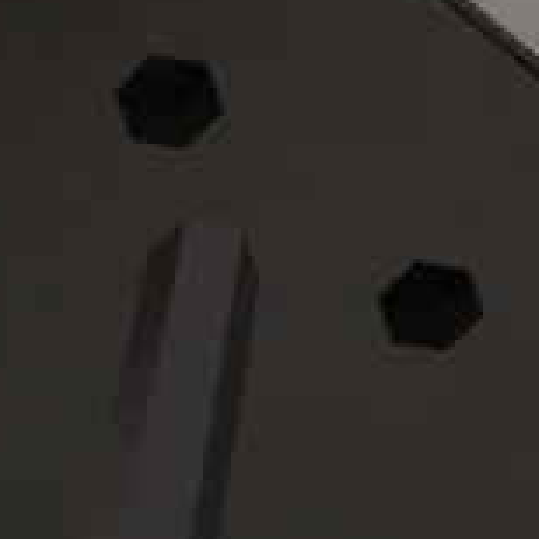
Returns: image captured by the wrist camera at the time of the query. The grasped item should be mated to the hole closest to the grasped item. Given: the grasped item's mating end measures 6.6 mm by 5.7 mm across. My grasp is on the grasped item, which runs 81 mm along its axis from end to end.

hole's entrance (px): (169, 101)
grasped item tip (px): (205, 260)
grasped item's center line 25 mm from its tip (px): (156, 513)
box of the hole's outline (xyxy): [116, 55, 221, 147]
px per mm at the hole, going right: 15.4
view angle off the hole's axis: 25°
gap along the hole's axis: 22 mm
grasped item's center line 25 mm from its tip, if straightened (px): (272, 486)
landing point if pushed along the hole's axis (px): (161, 109)
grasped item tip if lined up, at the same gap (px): (214, 251)
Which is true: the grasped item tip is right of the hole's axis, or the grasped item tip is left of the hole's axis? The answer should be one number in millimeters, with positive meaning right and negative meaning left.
-1
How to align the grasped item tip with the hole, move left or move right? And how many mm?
right, 1 mm
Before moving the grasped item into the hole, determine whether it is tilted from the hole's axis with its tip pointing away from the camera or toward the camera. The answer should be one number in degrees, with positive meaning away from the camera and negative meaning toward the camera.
-1
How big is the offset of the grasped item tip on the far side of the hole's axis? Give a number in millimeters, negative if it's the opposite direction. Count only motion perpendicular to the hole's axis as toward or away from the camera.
0
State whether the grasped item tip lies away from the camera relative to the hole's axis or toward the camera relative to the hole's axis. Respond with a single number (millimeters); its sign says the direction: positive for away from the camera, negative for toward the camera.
0
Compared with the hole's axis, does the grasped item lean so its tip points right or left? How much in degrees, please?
right, 14°
